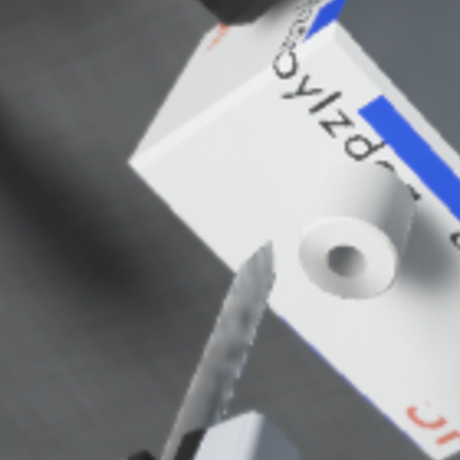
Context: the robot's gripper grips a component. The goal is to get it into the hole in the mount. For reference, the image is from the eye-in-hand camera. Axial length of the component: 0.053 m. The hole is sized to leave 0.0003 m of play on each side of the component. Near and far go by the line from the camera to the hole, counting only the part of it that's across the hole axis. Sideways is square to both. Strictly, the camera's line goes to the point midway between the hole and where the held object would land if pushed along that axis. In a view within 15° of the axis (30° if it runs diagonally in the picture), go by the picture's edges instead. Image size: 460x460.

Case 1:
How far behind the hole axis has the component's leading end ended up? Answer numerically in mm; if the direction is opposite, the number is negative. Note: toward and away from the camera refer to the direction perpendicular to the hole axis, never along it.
-1.6
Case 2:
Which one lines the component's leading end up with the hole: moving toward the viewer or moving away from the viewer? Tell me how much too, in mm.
away, 1.6 mm
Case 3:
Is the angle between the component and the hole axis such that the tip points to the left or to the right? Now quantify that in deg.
0°
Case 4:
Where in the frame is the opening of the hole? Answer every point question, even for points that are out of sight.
(346, 261)
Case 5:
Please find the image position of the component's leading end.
(270, 241)
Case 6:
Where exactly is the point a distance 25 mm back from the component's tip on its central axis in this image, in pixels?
(204, 408)
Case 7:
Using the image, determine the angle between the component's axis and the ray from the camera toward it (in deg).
39°
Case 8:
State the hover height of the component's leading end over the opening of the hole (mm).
3.4 mm
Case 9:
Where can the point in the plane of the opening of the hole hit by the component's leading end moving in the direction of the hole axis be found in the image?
(278, 222)
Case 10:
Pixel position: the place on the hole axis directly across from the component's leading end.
(340, 281)
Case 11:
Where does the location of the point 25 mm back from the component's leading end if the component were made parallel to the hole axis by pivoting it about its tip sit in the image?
(204, 408)
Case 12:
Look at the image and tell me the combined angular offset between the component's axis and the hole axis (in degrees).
0°
